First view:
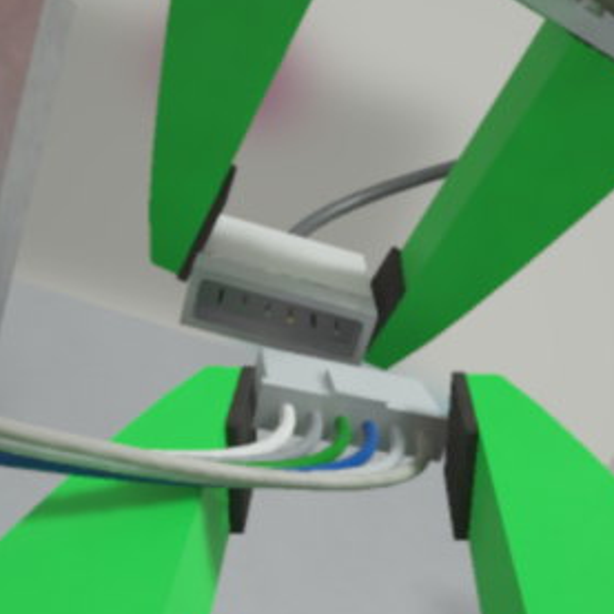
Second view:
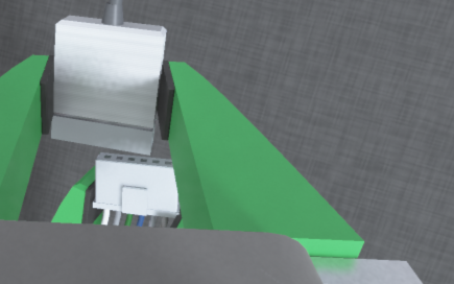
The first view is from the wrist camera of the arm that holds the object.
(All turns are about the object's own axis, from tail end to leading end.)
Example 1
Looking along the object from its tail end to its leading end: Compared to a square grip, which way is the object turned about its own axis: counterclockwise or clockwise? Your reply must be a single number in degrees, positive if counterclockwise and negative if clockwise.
-14
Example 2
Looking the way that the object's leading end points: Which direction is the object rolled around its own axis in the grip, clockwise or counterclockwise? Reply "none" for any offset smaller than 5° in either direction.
Clockwise
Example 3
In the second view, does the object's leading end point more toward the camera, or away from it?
Toward
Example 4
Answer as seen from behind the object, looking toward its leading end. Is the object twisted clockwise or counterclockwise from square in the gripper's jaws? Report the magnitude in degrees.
14° clockwise
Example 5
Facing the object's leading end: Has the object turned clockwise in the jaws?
No
